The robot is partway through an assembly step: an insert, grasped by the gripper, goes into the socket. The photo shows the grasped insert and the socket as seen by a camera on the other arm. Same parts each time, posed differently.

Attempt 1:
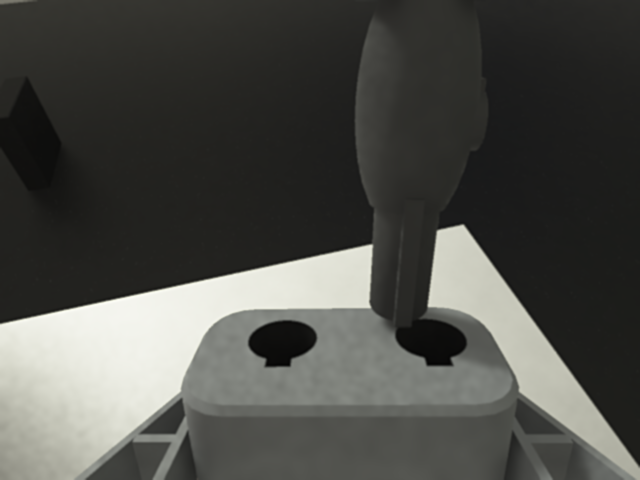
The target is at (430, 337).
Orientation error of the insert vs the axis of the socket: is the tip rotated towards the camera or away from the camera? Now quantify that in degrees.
2° away
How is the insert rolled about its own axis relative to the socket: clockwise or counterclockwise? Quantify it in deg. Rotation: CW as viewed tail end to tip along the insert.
1° clockwise
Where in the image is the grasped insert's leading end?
(397, 305)
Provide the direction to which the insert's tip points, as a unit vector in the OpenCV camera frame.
[0.00, 0.91, 0.42]

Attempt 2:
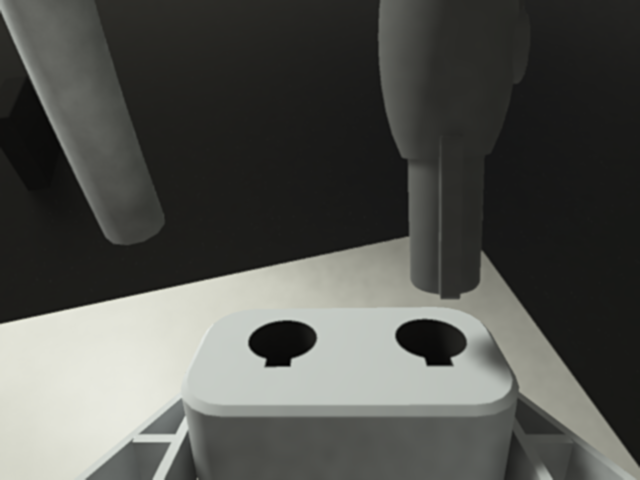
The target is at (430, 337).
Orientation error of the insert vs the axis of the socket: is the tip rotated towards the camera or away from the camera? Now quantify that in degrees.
4° towards
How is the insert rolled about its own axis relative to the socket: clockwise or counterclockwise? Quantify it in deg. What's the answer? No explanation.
6° clockwise
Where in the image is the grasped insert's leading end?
(444, 281)
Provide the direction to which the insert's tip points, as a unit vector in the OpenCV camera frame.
[0.07, 0.96, 0.29]

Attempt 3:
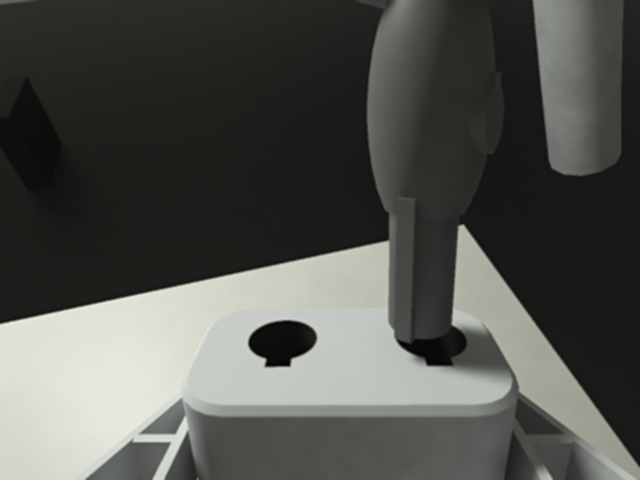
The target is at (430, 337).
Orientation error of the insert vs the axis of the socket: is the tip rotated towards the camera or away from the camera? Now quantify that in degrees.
4° towards
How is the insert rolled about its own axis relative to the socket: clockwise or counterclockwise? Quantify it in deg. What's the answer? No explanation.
33° clockwise
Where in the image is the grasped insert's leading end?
(419, 323)
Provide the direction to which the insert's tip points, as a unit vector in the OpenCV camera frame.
[0.03, 0.95, 0.31]

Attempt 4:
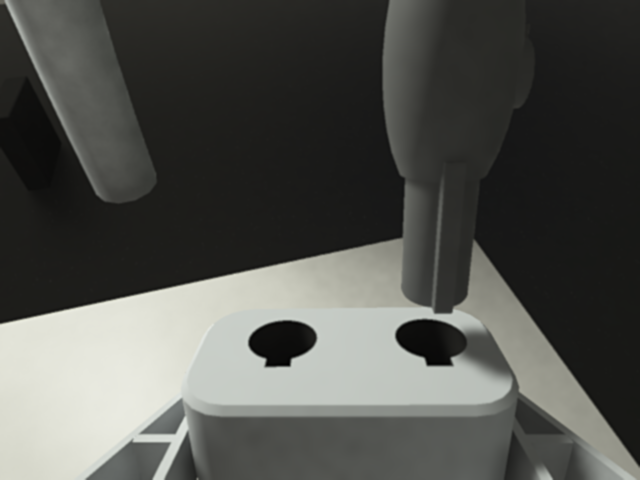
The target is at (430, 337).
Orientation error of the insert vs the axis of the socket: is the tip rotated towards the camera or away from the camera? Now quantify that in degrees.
0°
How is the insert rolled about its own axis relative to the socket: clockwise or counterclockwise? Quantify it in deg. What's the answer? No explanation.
0°
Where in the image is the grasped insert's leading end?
(433, 292)
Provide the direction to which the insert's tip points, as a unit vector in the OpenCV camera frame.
[0.03, 0.93, 0.37]

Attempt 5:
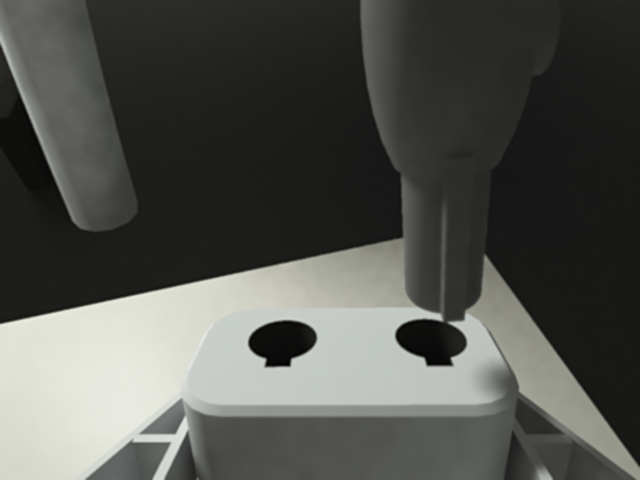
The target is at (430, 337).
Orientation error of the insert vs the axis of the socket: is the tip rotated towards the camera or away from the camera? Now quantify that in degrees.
10° away
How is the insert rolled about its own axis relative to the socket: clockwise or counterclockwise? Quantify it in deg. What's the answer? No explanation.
0°
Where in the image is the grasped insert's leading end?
(442, 291)
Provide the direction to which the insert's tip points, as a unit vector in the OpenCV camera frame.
[0.12, 0.85, 0.50]

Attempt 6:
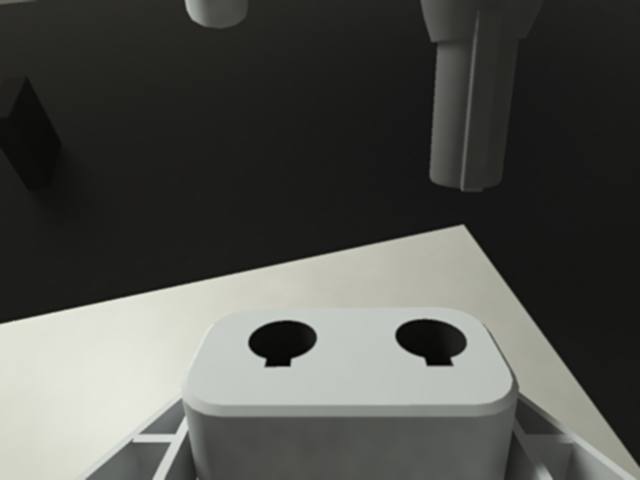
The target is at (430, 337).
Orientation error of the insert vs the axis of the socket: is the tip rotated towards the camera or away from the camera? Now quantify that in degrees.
0°
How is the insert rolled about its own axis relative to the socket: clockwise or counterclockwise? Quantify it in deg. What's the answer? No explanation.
6° clockwise
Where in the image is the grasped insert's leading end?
(464, 179)
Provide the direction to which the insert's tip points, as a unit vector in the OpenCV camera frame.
[0.03, 0.93, 0.37]

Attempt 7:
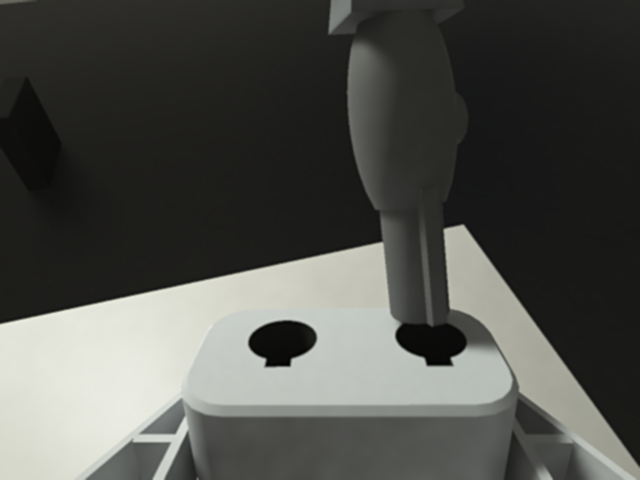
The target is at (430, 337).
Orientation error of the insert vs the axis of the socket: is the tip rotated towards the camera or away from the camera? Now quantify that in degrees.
10° towards
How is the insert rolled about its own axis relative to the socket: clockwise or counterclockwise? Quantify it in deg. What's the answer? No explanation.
19° counterclockwise
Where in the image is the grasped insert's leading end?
(419, 313)
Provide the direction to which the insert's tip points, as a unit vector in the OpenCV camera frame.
[0.12, 0.98, 0.18]

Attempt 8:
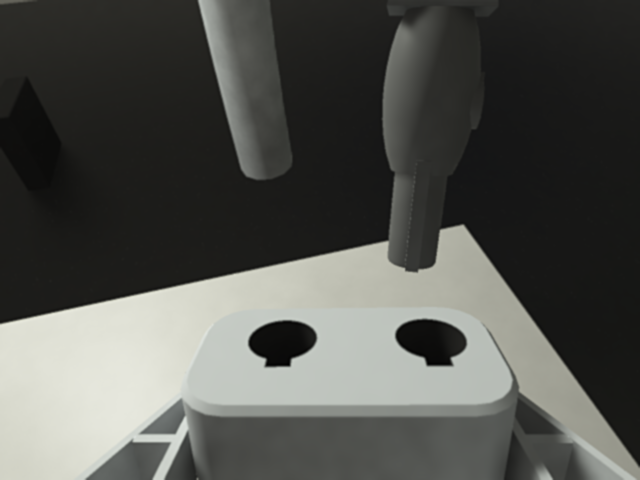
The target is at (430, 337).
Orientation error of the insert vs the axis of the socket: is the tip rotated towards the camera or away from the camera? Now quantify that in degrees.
4° towards
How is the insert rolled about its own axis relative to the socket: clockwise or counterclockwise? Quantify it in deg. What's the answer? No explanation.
9° clockwise
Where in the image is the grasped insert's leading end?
(411, 260)
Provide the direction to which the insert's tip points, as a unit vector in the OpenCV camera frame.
[-0.04, 0.95, 0.32]
